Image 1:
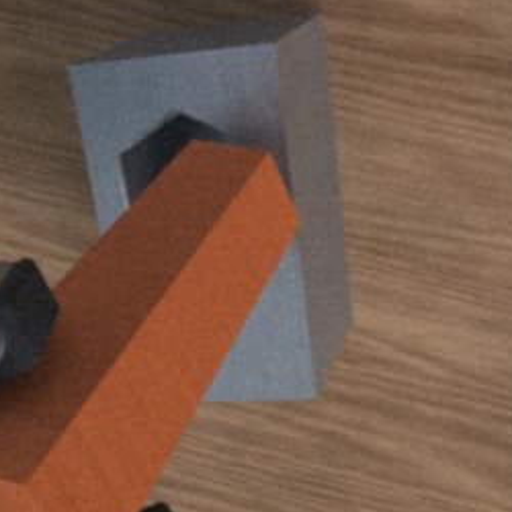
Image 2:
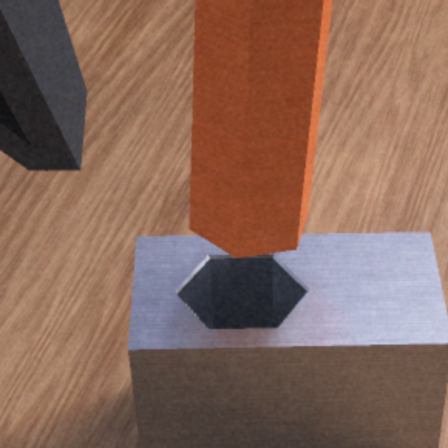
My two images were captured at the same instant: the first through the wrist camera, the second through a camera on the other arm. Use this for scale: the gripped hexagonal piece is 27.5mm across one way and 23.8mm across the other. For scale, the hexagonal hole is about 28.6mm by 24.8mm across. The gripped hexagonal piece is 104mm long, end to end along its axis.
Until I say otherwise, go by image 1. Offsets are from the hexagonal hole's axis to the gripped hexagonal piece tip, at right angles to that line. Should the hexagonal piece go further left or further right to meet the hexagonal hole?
left
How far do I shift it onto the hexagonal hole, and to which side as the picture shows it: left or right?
10.9 mm to the left
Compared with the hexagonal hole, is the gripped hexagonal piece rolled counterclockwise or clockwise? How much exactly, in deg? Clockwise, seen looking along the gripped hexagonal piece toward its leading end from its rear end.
Counterclockwise, 16°
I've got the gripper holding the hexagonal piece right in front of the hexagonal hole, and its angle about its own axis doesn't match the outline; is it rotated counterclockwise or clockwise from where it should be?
It's rotated 16° counterclockwise from where it should be.
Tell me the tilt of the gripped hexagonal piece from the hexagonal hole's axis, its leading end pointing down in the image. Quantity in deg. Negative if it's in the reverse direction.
-4
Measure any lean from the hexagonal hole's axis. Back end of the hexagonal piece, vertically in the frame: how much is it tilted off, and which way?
4°, down
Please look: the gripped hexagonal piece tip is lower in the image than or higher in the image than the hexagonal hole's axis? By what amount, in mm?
Lower, 0.5 mm
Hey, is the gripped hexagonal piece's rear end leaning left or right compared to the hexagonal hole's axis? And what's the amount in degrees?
Right, 1°
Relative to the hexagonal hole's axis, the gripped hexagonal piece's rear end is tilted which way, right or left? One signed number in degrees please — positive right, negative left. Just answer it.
1
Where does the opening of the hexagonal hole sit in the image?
(185, 187)
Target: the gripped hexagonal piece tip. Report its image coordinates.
(226, 210)
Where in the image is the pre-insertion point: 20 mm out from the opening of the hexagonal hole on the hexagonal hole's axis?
(151, 217)
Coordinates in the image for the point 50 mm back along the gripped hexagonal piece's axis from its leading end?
(136, 333)
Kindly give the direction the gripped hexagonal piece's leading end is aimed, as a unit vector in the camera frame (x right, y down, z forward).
[0.24, -0.52, 0.82]
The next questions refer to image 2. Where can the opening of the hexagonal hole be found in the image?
(242, 290)
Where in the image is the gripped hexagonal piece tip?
(249, 221)
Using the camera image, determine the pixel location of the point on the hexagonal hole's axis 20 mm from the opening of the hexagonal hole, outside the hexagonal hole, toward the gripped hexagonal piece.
(240, 214)
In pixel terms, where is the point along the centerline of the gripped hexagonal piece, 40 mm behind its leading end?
(261, 52)
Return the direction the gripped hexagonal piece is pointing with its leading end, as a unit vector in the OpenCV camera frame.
[-0.11, 0.68, 0.72]
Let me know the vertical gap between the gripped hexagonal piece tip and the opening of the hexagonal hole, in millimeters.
10.6 mm
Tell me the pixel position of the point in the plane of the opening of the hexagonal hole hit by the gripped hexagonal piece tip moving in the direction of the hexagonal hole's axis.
(250, 260)
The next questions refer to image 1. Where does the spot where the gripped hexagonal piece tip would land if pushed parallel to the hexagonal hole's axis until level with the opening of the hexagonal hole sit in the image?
(241, 194)
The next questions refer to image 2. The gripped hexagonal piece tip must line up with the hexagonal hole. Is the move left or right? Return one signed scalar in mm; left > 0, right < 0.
2.0
